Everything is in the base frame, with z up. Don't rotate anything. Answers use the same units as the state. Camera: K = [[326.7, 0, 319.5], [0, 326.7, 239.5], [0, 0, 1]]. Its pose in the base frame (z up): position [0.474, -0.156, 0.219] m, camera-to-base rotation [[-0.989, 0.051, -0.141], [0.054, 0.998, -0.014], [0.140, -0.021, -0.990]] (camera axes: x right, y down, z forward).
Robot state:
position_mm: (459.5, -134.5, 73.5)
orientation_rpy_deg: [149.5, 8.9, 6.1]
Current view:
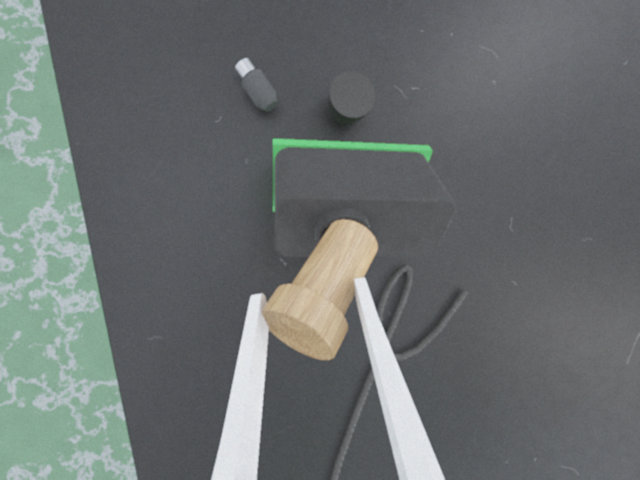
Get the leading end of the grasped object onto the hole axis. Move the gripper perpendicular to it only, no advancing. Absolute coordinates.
(462.3, -127.4, 66.3)
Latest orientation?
[149.5, 8.9, 6.1]
